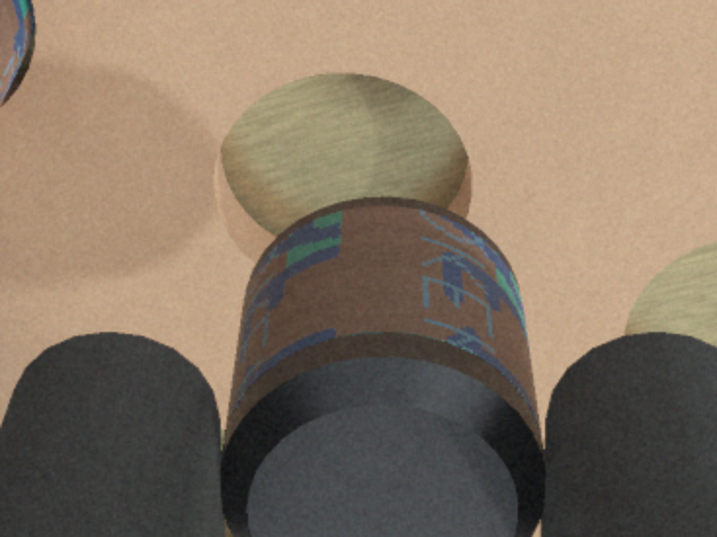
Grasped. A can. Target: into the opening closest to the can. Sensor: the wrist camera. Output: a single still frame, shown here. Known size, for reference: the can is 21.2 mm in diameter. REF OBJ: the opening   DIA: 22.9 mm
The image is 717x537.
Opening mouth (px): (343, 187)
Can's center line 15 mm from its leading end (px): (382, 437)
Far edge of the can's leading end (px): (380, 388)
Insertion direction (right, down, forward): [0.00, -0.37, 0.93]
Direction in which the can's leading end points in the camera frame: [0.00, -0.37, 0.93]
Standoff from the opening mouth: 17.4 mm
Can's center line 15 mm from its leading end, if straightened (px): (382, 437)
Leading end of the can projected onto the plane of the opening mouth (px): (382, 176)

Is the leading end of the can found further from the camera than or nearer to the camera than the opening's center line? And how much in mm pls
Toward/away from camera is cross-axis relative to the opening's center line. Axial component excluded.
1.2 mm nearer

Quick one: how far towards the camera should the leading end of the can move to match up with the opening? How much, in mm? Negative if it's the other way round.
-1.2

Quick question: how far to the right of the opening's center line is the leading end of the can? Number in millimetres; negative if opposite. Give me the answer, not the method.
3.5

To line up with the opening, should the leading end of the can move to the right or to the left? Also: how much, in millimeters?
3.5 mm left

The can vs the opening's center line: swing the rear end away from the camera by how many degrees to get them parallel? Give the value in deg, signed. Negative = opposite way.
0
